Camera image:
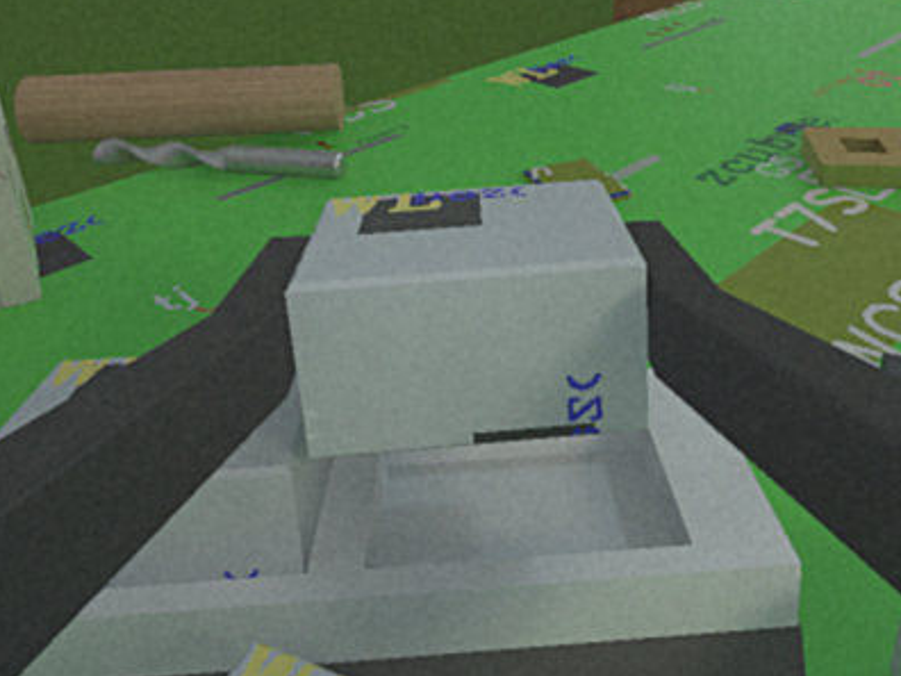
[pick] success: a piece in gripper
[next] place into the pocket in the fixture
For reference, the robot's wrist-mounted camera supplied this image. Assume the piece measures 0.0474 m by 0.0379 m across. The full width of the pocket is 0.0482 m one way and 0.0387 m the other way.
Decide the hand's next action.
Move the piece 6.3 mm to the right. Then slide it straight in.
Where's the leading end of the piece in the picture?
(477, 380)
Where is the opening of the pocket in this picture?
(520, 477)
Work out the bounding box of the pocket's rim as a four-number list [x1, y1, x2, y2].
[363, 406, 692, 569]
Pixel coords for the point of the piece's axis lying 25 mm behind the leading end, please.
(466, 233)
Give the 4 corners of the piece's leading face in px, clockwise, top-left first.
(348, 340), (601, 319), (641, 430), (317, 458)
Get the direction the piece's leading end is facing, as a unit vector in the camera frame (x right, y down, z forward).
[0.06, 0.95, 0.30]
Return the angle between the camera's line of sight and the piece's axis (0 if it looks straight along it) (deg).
61 degrees
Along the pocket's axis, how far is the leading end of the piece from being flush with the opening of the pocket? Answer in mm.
18.5 mm
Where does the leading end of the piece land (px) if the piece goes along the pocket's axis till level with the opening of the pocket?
(483, 479)
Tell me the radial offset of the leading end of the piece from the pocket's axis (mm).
6.3 mm
